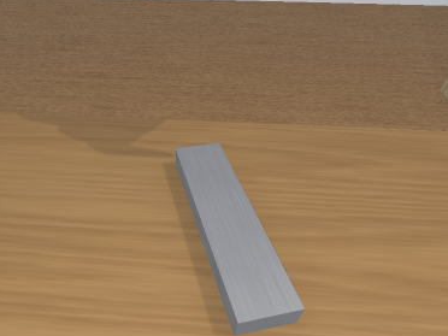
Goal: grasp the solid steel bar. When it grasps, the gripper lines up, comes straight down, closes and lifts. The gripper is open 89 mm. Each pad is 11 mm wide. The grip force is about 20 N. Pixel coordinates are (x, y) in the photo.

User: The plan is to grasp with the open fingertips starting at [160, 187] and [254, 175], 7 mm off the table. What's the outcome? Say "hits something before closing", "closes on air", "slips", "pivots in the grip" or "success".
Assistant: pivots in the grip
